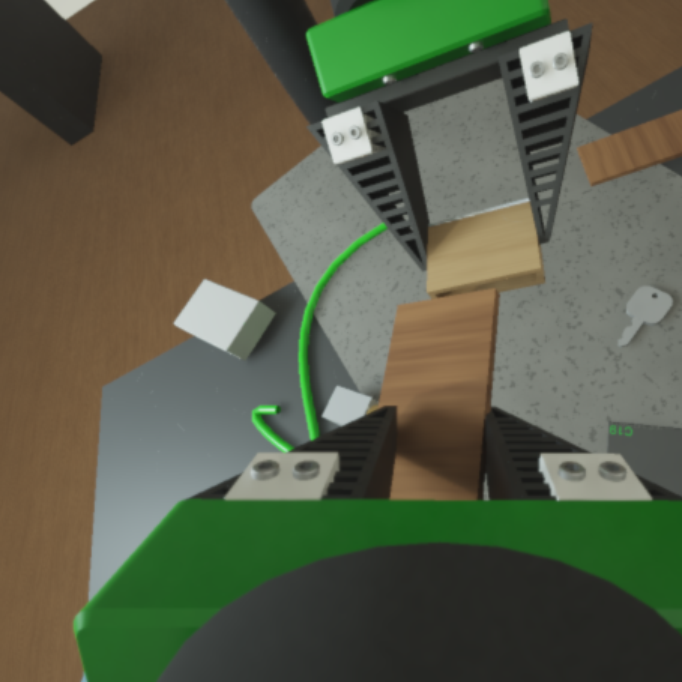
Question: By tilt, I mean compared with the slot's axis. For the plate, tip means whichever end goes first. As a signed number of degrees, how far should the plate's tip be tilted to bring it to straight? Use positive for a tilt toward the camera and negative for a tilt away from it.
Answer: -2°
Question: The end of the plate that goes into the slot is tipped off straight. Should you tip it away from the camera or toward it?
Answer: away
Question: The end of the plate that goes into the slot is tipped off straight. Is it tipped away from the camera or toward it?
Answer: toward
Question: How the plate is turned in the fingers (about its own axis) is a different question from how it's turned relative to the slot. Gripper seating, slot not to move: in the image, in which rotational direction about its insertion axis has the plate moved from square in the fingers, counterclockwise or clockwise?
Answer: Counterclockwise
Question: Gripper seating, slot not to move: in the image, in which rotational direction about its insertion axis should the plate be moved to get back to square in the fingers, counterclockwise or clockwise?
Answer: Clockwise
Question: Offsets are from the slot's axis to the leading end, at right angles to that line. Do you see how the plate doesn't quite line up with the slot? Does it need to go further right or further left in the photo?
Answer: It needs to go further right.
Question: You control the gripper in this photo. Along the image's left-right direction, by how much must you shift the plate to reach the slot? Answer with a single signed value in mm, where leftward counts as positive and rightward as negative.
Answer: -15.1 mm
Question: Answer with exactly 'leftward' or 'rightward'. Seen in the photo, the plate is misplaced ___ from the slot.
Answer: leftward
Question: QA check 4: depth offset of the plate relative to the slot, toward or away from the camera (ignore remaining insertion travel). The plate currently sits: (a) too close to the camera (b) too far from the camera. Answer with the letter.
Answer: a
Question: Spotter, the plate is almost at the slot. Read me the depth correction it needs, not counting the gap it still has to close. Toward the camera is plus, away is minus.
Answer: -14.0 mm
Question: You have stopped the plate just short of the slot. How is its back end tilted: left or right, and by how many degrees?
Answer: Left, 7°
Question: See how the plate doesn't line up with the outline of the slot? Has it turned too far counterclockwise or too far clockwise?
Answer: counterclockwise
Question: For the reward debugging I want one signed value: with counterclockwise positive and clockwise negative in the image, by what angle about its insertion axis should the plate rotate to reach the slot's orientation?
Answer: -7°
